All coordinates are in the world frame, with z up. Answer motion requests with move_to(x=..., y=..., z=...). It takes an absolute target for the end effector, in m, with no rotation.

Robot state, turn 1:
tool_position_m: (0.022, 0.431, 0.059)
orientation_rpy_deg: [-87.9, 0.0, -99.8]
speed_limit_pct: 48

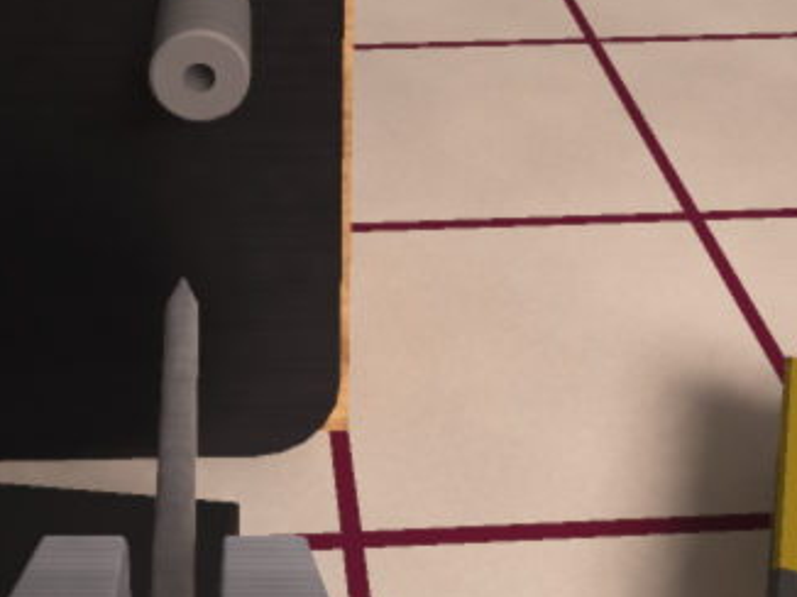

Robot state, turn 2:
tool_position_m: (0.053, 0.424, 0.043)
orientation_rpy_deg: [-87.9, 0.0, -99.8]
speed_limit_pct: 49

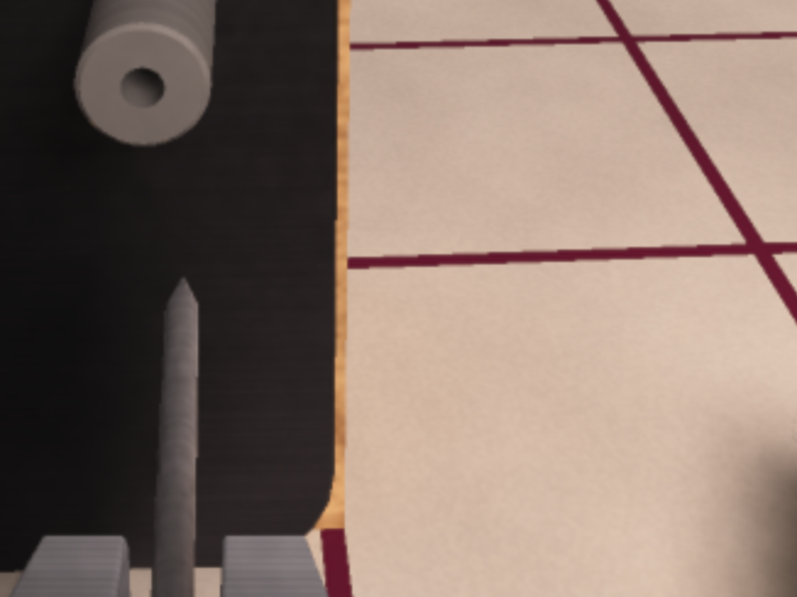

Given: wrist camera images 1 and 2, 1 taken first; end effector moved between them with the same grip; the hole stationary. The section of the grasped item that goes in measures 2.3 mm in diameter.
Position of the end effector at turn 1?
(0.022, 0.431, 0.059)

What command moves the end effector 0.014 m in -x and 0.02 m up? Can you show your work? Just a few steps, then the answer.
Now at (0.053, 0.424, 0.043)
Move by (-0.014, 0.000, 0.020)
x: 0.053 - 0.014 = 0.039
y: 0.424 + 0.000 = 0.424
z: 0.043 + 0.020 = 0.063
=> move_to(x=0.039, y=0.424, z=0.063)
